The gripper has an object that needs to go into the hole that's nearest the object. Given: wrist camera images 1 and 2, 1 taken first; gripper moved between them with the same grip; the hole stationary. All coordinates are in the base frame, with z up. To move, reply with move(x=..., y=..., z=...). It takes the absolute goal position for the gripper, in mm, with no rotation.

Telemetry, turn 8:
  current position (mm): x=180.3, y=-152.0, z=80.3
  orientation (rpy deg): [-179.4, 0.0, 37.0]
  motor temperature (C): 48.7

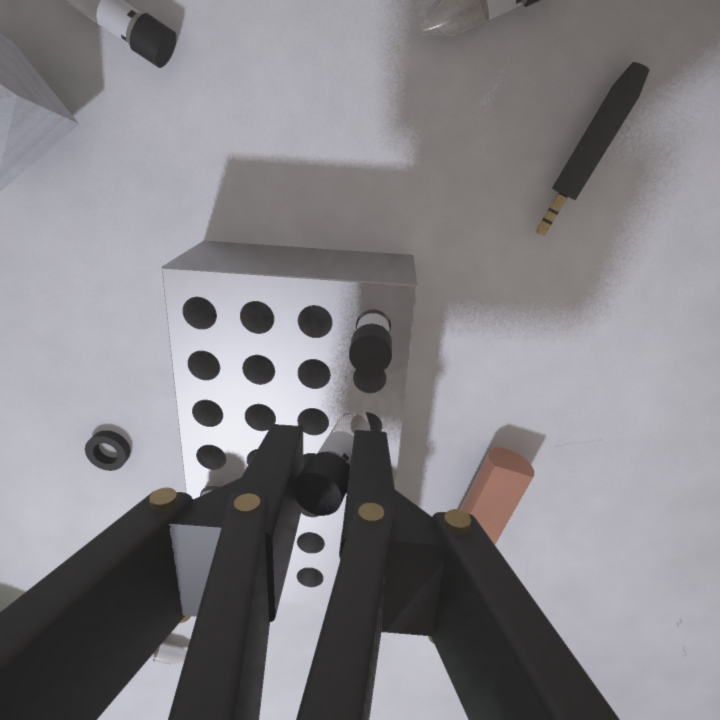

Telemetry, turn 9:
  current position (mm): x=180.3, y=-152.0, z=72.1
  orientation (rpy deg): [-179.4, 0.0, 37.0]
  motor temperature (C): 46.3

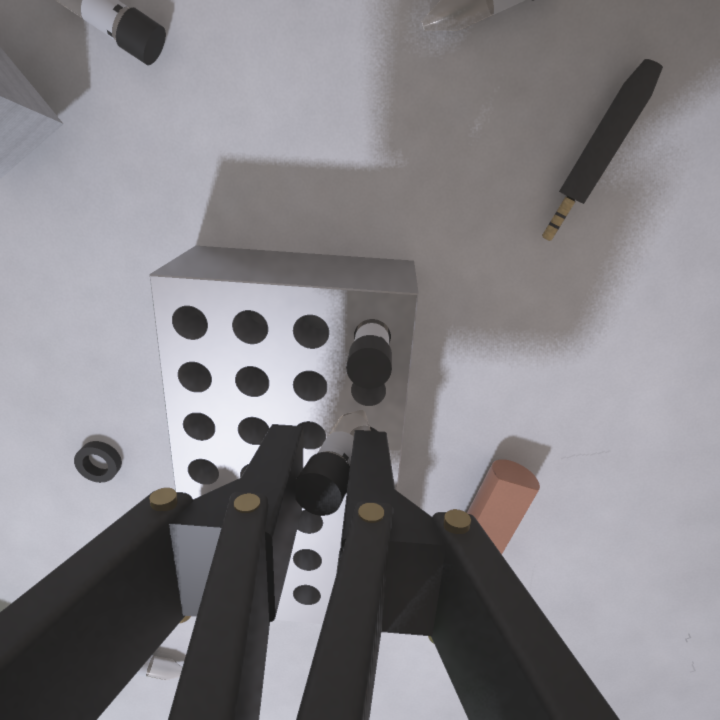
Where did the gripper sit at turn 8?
x=180.3, y=-152.0, z=80.3
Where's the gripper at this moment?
x=180.3, y=-152.0, z=72.1
